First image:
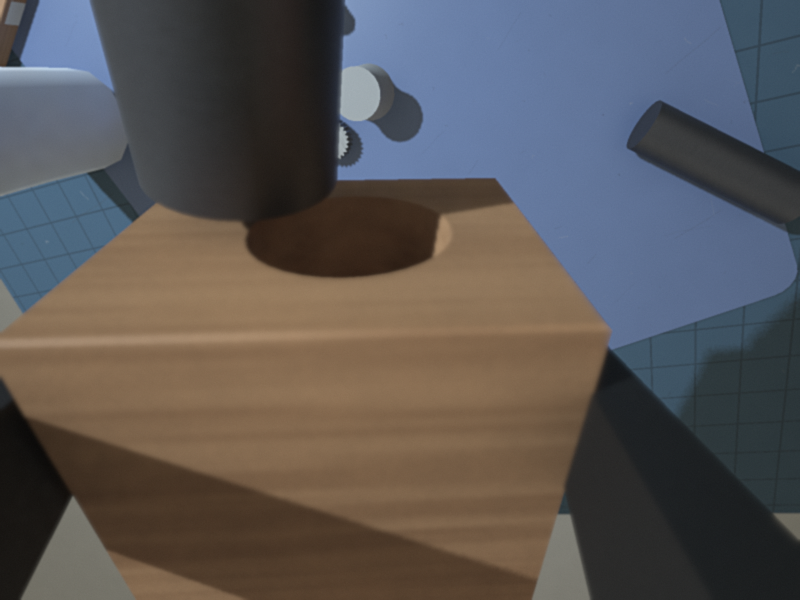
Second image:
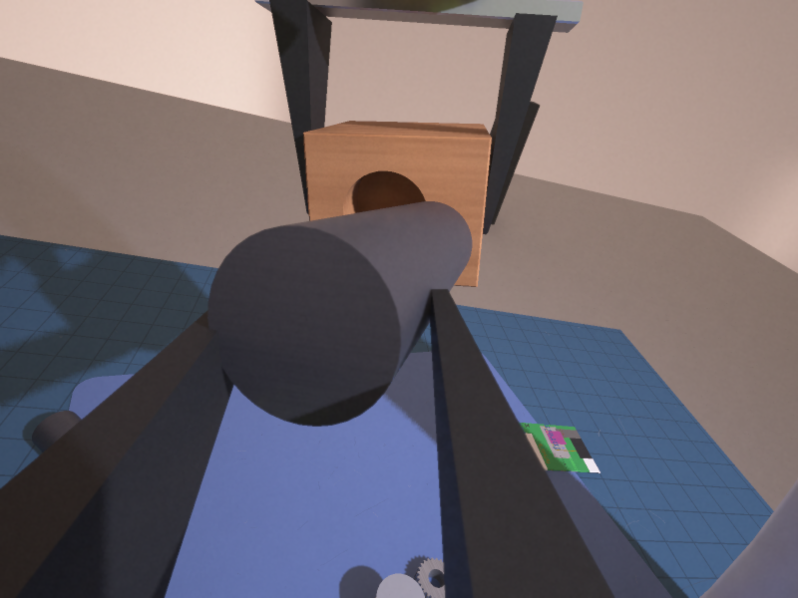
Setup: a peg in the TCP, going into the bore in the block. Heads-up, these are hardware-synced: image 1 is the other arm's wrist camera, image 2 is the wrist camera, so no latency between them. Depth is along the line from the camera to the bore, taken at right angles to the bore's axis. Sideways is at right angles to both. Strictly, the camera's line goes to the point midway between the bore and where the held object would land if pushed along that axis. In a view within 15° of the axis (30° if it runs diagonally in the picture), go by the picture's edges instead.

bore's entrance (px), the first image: (350, 229)
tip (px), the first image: (243, 170)
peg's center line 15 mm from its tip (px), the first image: (232, 63)
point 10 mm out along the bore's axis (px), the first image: (346, 160)
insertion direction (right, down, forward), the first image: [0.00, 0.85, 0.52]
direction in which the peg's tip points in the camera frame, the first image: [-0.13, 0.74, 0.66]
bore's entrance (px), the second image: (385, 214)
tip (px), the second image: (429, 244)
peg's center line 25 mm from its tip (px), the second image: (413, 255)
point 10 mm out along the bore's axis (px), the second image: (380, 222)
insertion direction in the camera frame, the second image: [0.13, -0.41, 0.90]
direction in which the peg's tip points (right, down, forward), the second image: [0.25, -0.24, 0.94]
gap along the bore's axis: 7 mm
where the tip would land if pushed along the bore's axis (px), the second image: (430, 238)
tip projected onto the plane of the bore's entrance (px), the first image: (250, 212)
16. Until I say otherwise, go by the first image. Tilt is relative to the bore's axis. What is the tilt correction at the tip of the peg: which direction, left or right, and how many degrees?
Right, 5°
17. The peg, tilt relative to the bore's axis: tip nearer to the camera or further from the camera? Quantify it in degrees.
11° further
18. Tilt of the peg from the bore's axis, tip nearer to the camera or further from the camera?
further
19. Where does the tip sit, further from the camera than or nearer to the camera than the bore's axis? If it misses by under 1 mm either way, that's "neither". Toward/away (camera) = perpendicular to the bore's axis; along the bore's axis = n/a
further
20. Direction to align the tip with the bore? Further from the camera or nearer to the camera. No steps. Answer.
nearer
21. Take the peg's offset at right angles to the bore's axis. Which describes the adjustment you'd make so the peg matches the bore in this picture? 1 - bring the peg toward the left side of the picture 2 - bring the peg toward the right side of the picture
2
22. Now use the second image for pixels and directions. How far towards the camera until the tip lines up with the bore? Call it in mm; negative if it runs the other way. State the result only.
+1
